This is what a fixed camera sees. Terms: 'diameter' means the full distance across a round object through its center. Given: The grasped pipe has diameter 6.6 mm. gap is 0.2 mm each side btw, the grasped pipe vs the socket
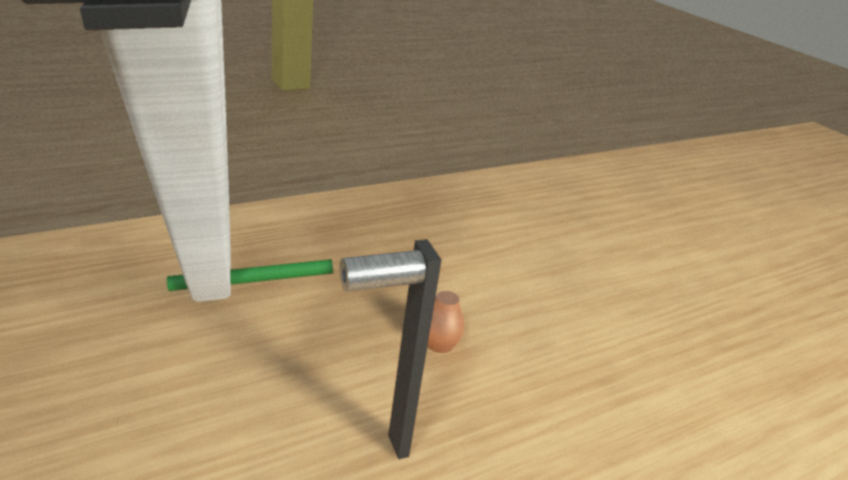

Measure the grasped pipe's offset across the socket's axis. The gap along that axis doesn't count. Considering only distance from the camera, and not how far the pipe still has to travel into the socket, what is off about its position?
It is too far from the camera

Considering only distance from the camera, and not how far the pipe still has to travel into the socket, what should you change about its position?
Move it closer to the camera

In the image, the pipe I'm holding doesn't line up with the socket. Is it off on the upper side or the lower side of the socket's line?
upper

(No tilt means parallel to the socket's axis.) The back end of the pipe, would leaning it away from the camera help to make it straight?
No

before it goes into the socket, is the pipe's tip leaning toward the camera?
yes
